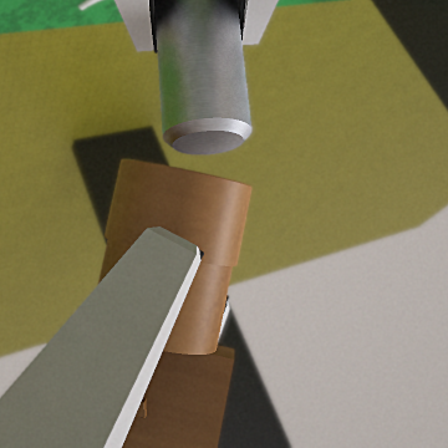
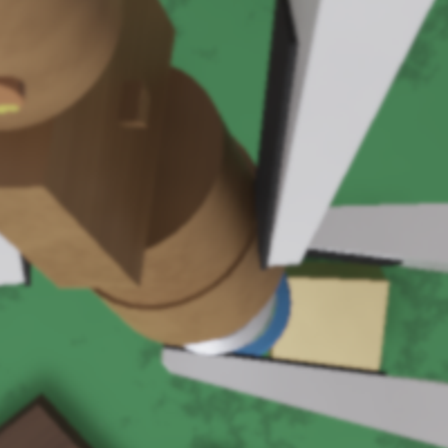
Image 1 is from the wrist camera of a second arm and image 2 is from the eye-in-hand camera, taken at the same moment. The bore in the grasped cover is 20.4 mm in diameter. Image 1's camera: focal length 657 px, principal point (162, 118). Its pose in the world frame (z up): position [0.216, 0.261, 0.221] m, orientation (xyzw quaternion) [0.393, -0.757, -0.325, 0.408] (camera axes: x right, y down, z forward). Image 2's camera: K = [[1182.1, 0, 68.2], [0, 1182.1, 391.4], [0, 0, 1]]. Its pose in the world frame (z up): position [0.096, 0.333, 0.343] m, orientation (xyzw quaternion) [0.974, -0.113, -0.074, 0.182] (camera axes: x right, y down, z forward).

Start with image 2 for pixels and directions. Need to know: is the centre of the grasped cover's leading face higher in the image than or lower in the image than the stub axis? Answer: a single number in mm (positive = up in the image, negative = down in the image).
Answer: 5.4
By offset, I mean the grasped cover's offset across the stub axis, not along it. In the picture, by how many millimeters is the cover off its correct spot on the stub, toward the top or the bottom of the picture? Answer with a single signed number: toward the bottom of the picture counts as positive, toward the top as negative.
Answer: -5.4 mm
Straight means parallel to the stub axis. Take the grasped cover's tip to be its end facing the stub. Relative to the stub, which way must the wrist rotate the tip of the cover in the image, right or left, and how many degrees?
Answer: Left, 12 degrees
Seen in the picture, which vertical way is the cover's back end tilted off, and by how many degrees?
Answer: Up, 17°
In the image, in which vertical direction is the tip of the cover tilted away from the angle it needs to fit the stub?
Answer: Down
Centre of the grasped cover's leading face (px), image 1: (186, 172)
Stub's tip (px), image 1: (207, 143)
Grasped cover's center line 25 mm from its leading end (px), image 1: (162, 287)
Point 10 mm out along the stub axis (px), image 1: (211, 188)
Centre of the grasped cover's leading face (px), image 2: (193, 255)
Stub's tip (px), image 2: (211, 291)
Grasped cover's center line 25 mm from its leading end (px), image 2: (142, 188)
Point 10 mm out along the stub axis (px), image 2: (207, 289)
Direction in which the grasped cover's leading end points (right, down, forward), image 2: [0.37, 0.25, 0.89]
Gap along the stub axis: 5.3 mm
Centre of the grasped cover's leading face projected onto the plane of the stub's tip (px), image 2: (196, 257)
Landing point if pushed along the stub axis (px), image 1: (184, 149)
